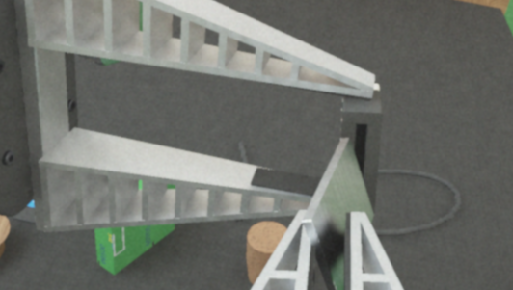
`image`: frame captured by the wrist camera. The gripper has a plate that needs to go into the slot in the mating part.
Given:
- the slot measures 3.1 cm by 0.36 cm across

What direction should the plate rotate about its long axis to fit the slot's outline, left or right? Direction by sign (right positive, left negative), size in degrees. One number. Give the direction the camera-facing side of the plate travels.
19
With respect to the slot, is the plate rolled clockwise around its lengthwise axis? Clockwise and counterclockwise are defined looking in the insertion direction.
no
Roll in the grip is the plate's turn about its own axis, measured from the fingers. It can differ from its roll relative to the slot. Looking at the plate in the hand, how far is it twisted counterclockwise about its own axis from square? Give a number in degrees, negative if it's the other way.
19
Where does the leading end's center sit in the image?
[358, 177]
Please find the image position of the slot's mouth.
[359, 165]
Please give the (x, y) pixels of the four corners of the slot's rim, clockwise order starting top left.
[356, 124], [367, 125], [361, 202], [351, 202]
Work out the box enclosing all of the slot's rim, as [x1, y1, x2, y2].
[351, 124, 367, 202]
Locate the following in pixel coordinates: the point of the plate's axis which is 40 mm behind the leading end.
[326, 260]
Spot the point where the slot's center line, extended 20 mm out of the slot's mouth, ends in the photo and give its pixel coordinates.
[360, 200]
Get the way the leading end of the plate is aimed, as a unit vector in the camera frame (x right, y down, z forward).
[0.22, -0.42, 0.88]
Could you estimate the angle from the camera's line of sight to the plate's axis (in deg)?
36 deg
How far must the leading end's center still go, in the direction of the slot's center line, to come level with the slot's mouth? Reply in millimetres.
7 mm
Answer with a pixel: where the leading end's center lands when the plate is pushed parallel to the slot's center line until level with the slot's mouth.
[357, 165]
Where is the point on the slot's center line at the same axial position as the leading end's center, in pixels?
[359, 177]
